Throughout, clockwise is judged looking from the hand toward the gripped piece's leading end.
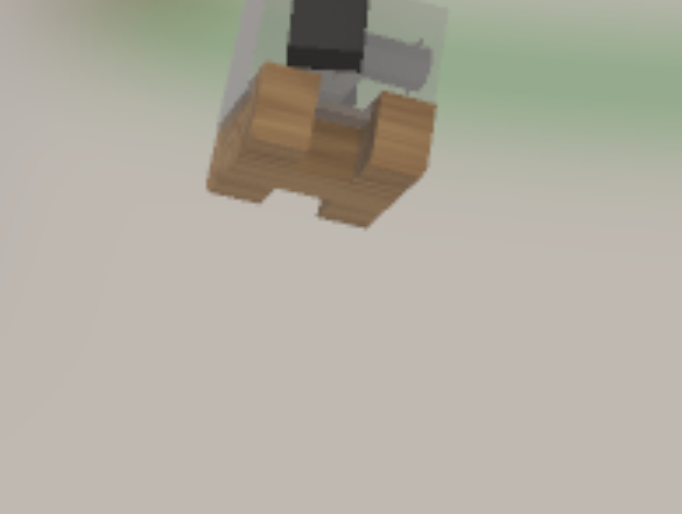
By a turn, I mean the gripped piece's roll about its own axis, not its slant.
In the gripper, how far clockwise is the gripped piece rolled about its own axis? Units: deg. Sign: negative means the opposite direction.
-15
